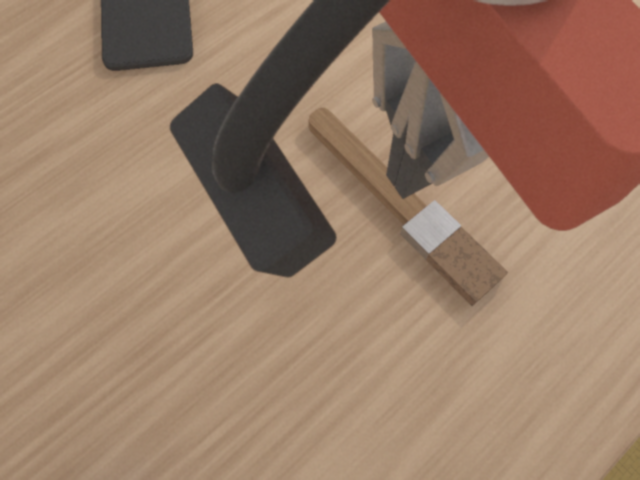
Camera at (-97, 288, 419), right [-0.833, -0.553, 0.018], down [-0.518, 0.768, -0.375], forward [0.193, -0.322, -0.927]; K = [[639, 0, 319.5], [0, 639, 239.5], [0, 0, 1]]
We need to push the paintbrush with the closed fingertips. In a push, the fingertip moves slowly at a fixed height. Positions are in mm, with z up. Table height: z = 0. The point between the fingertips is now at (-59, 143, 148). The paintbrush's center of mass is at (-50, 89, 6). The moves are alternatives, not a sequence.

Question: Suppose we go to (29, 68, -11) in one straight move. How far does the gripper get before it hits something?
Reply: About 169 mm

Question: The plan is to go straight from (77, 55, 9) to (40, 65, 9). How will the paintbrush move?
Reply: It slides along with almost no turn.

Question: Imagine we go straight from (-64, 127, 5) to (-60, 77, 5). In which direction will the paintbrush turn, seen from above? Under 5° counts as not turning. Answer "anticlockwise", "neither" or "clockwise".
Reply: anticlockwise
